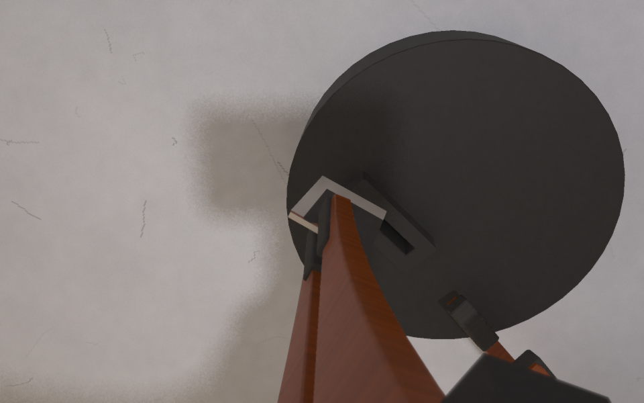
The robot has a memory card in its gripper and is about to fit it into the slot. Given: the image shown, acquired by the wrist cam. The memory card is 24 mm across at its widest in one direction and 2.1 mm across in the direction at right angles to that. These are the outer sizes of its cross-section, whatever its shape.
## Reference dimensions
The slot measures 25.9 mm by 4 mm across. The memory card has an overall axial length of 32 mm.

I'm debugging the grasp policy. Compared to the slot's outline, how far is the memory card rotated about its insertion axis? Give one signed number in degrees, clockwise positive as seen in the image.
-20°
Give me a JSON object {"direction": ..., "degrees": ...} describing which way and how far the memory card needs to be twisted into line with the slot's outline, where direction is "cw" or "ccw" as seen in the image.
{"direction": "cw", "degrees": 20}
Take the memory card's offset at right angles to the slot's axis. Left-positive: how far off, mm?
10.4 mm
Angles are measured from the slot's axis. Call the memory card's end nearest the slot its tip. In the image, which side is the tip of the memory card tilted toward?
Right
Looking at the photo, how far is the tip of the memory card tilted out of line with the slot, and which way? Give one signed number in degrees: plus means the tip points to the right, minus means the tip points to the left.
11°
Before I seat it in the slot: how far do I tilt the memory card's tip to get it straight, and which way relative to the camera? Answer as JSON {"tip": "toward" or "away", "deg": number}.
{"tip": "toward", "deg": 4}
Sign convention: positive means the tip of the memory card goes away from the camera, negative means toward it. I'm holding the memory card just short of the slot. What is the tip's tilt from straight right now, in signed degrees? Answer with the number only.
4
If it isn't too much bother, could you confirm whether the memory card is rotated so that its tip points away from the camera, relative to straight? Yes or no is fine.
Yes
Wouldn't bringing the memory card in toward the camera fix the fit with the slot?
No
